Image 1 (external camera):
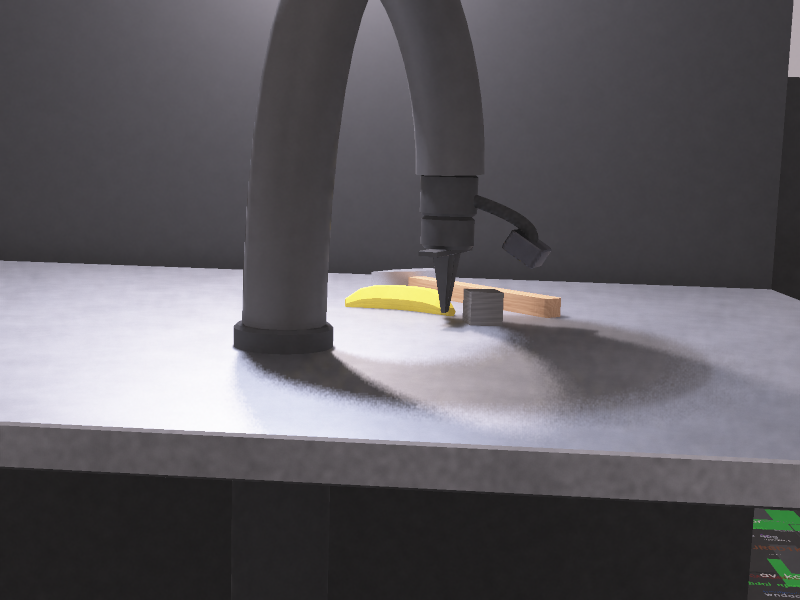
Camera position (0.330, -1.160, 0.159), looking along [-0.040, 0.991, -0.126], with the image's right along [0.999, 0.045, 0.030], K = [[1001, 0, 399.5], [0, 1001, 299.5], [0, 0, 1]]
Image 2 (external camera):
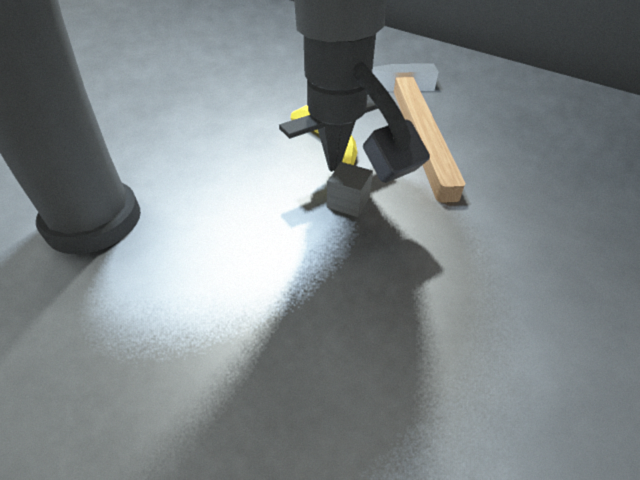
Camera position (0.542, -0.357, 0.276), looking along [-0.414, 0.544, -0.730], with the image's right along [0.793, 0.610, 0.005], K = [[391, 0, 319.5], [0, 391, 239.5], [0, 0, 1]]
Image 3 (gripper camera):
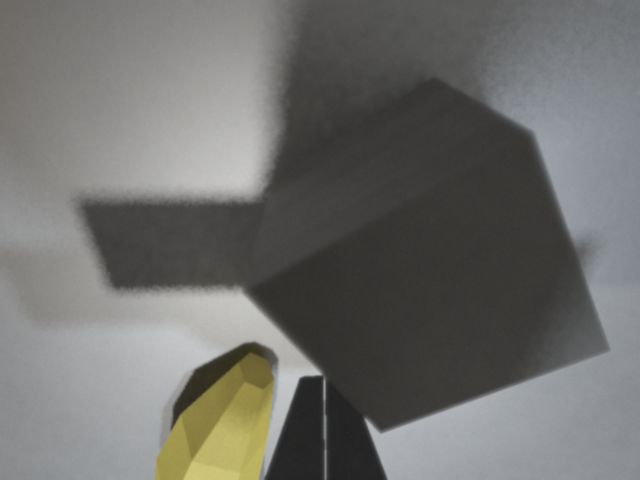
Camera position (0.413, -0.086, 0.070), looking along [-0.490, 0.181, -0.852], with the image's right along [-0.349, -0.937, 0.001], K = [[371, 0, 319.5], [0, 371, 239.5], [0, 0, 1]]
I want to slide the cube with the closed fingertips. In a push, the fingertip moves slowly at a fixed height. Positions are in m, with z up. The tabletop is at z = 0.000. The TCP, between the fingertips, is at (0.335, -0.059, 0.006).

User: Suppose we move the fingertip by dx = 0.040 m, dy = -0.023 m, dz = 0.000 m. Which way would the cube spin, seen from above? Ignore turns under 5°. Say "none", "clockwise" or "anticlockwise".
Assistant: none

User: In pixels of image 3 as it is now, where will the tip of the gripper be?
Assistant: (364, 231)

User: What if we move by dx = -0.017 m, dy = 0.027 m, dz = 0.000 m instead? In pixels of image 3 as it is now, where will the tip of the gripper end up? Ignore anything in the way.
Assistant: (257, 435)

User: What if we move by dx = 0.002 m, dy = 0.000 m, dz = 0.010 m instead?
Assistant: (321, 410)
